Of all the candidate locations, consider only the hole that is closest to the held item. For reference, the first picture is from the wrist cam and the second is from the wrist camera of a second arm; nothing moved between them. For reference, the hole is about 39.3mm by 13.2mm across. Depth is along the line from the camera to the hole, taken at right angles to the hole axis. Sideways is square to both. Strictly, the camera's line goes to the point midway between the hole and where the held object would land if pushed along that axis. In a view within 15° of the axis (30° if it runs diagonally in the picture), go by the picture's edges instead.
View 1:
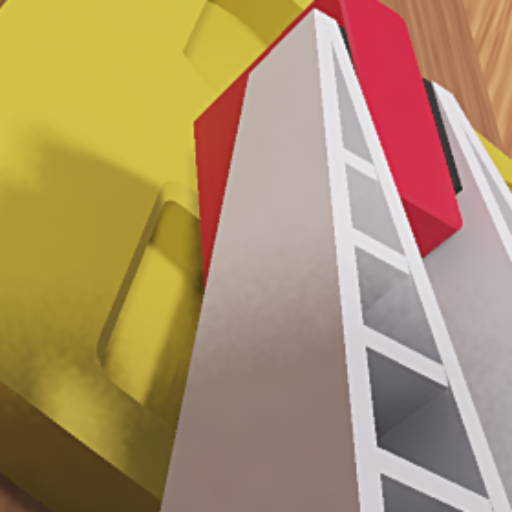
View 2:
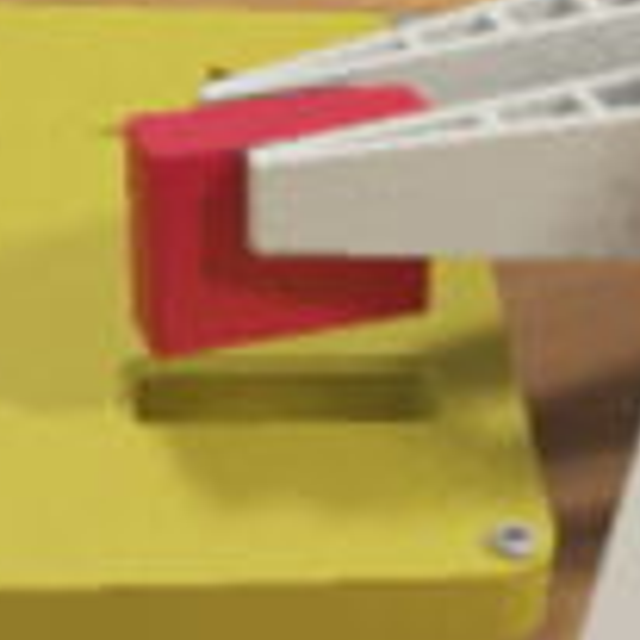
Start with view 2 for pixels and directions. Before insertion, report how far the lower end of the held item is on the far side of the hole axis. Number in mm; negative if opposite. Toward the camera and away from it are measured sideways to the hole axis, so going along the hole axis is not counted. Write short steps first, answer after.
View 2: leading end at x=283, y=316, hole at x=282, y=387
View 1: leading end at x=235, y=236, hole at x=184, y=296
Let g be the gap along the axis, d the offset away from view 2's camera, and s the offset to the right in view 2
s ≈ 0.0 mm
In view 2 it looks 9.4 mm out along the axis: 0.83 g + 0.55 d = 9.4
In view 1 it looks -1.2 mm across the axis (down is positive): 0.97 d + 0.26 s = -1.2
Solving: g = 12.1 mm, d = -1.2 mm
Answer: -1.2
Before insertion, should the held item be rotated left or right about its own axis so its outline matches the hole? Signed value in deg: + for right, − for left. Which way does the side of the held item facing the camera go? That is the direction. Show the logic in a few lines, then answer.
Across its leading end, its midline runs from x=144, y=339 to x=414, y=294
Matched to the hole, that would run from x=138, y=316 to x=424, y=315
So it's rolled about 18° right
Answer: -18
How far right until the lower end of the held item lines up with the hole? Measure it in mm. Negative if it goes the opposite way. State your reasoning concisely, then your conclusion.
Leading end at x=283, y=316, hole at x=282, y=387
Gap along the axis ≈ 12.1 mm
Pushed straight in, it lands at x=282, y=392
Its miss has a component of 0.1 px right
Scale that way ≈ 7.5 px/mm
Offset = 0.1 / 7.5 = 0.0 mm
Answer: 0.0
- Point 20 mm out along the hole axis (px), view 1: x=283, y=205
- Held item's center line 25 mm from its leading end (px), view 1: x=373, y=111
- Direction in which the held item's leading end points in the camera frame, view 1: [-0.58, 0.62, 0.52]
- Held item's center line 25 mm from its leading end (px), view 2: x=284, y=144
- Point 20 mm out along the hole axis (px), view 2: x=283, y=259
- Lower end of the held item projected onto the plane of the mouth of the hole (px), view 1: x=176, y=290
